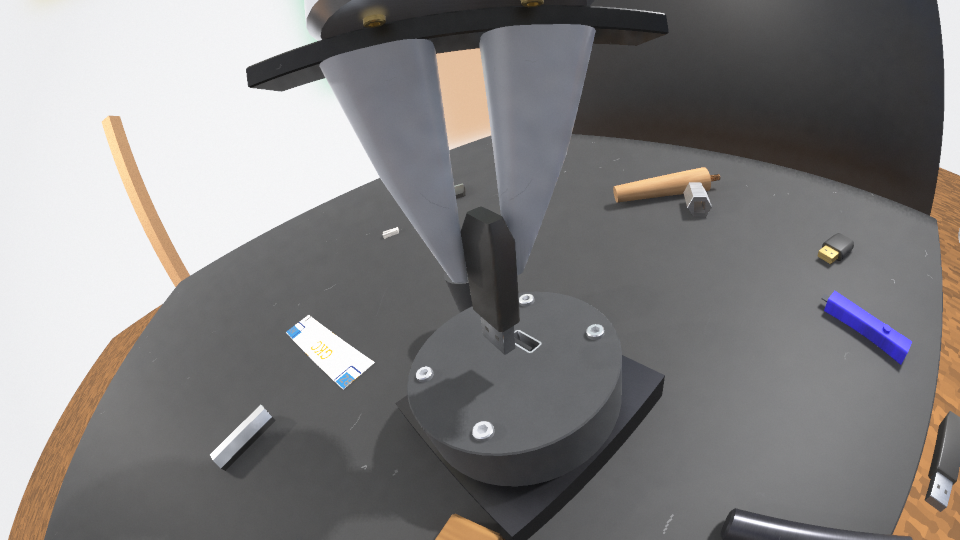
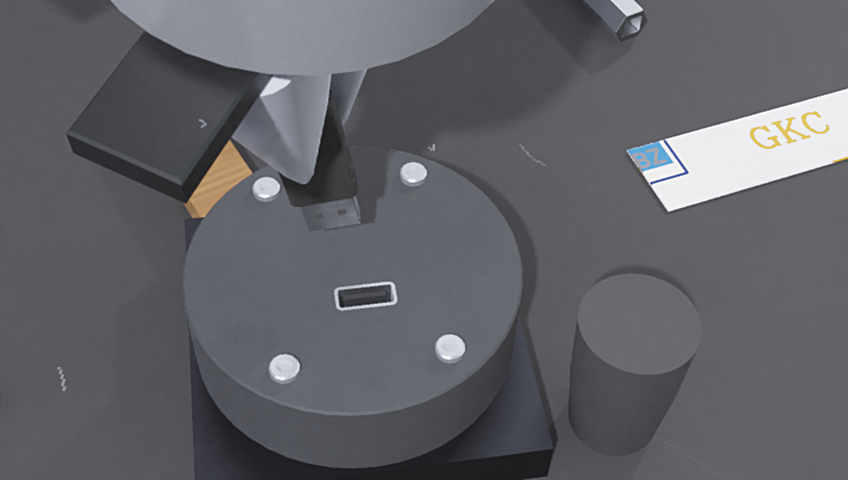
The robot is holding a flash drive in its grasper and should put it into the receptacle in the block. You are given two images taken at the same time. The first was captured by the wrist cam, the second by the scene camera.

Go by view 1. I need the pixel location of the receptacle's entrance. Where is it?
(523, 341)

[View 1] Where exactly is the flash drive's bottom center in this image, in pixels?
(498, 341)

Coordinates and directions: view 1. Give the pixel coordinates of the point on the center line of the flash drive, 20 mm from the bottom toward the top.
(493, 295)

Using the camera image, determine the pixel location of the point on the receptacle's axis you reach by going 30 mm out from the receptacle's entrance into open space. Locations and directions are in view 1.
(505, 275)

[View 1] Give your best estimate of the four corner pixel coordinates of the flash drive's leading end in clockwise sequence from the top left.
(482, 335), (493, 329), (515, 348), (504, 355)

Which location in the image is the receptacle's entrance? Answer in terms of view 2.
(365, 296)

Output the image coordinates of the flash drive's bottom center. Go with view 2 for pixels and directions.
(334, 220)

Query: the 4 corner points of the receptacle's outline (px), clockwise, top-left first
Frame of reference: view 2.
(336, 290), (391, 283), (394, 301), (339, 308)

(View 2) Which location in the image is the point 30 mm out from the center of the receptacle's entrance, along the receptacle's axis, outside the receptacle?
(363, 211)

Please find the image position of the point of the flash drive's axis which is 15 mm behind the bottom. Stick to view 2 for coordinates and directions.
(321, 181)

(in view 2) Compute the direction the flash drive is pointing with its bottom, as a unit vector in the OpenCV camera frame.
[0.13, 0.55, 0.82]

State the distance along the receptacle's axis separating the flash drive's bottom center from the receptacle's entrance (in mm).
12.9

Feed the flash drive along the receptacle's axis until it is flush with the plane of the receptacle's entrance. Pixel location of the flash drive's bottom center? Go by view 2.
(336, 255)

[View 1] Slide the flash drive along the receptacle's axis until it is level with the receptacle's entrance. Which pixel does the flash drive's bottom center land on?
(507, 367)

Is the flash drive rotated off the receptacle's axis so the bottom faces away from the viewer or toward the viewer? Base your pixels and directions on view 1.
away

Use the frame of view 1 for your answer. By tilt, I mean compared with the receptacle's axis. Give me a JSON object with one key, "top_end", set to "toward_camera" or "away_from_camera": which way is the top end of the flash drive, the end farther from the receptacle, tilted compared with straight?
{"top_end": "toward_camera"}

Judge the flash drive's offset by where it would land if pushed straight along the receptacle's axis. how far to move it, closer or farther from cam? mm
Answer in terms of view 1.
farther, 11.2 mm

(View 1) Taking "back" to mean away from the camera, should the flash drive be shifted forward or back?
back

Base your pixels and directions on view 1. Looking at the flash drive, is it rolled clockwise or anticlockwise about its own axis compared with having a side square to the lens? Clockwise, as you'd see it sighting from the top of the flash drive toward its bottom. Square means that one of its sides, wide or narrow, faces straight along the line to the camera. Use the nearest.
anticlockwise

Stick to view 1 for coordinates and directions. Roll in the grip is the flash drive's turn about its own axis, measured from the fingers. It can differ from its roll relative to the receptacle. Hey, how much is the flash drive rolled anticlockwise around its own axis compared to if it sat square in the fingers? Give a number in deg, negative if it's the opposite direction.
32

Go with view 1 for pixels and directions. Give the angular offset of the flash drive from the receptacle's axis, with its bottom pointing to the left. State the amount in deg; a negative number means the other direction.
8

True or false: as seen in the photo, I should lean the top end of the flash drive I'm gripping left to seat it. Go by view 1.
True

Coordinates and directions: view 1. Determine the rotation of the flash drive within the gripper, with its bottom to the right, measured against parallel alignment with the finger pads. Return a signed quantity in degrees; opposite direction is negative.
0

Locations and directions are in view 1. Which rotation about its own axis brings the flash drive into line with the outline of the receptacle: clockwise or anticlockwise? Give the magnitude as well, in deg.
3° anticlockwise

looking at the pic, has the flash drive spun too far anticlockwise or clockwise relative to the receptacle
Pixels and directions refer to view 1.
clockwise

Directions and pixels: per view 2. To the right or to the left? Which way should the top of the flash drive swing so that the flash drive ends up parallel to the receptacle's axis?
right

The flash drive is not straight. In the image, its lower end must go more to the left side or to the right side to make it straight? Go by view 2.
left
